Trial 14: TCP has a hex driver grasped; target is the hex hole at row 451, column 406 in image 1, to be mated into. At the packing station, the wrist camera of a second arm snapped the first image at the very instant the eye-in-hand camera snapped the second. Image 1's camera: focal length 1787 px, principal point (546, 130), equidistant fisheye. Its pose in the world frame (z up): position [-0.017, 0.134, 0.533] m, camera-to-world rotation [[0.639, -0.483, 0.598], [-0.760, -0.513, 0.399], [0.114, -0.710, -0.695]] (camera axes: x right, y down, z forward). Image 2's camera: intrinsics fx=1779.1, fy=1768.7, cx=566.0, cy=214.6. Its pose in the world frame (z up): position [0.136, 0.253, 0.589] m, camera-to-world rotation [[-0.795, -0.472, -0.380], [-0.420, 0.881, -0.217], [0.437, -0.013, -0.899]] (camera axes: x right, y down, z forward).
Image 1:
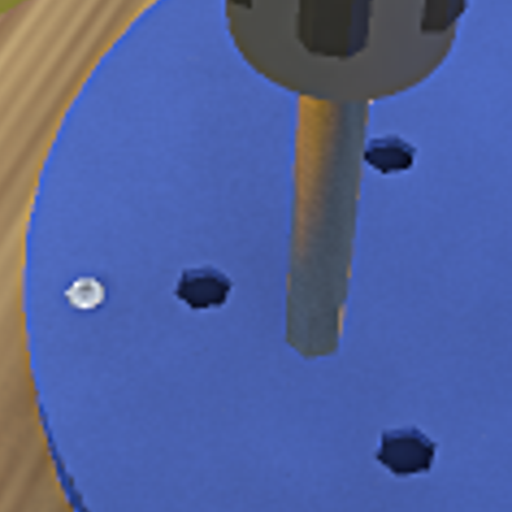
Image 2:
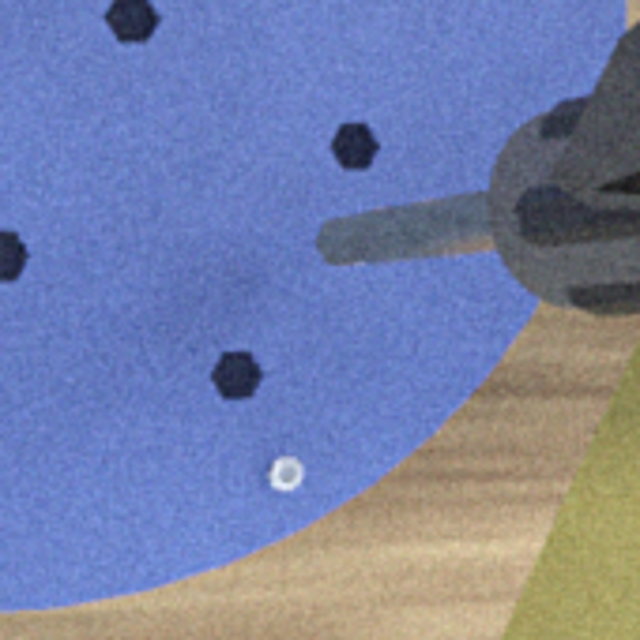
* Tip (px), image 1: (313, 336)
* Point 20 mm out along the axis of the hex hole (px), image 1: (416, 340)
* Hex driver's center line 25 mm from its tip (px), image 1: (324, 206)
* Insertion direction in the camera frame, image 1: [-0.11, 0.71, 0.69]
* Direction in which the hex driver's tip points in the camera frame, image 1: [-0.15, 0.61, 0.78]
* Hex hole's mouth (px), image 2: (355, 146)
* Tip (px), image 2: (337, 242)
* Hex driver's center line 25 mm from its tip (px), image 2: (433, 228)
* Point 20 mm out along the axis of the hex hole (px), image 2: (410, 138)
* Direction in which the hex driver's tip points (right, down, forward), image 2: [-0.54, 0.08, 0.84]
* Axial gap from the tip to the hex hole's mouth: 9.2 mm
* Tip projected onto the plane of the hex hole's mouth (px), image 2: (313, 242)
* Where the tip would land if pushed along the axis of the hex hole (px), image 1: (312, 386)
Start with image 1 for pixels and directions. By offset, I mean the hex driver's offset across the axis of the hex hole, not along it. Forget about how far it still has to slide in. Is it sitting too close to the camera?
No
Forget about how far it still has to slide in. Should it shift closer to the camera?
Yes
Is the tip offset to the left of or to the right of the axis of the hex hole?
Left
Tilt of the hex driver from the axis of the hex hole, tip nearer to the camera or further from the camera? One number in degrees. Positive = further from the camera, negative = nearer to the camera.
8
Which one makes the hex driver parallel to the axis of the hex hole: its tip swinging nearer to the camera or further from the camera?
Nearer
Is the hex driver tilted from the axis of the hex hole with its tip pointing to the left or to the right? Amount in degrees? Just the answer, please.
2° left
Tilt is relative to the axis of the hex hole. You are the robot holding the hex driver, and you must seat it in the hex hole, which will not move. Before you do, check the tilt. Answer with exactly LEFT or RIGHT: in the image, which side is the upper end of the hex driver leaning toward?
RIGHT
